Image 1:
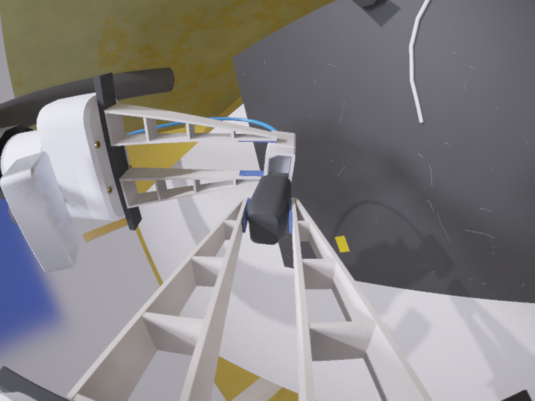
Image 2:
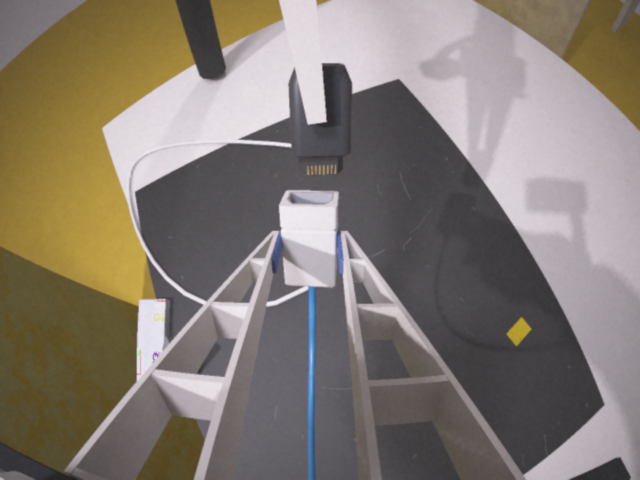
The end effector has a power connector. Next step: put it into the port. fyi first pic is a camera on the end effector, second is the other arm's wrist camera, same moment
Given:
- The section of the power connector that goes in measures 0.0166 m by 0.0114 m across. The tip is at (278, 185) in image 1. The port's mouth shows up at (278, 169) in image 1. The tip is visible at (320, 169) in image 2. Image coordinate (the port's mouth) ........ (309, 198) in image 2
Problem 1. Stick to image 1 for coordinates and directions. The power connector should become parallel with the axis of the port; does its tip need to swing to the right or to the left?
Left
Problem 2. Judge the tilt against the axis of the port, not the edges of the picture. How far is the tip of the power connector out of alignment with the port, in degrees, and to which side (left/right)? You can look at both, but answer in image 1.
6 degrees, right
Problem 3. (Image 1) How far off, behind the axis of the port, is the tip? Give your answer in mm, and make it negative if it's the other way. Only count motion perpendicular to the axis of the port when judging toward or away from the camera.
4.3
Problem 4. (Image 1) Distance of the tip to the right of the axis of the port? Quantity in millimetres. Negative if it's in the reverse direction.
1.0
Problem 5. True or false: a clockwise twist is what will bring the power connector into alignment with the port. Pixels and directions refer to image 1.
True
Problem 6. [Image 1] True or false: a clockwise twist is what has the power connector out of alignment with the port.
False
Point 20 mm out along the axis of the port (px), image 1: (276, 186)
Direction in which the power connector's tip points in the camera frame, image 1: [0.19, -0.53, 0.83]
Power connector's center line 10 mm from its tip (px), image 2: (320, 144)
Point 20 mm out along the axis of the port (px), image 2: (308, 148)
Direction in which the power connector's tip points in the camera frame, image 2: [0.01, 0.81, 0.58]
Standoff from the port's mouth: 11.6 mm
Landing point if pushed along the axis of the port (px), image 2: (321, 197)
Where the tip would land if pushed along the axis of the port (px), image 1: (279, 176)
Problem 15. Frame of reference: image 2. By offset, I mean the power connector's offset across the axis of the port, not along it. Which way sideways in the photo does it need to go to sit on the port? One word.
left
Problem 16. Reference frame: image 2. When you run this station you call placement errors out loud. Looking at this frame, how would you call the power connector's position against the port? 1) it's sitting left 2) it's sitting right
2
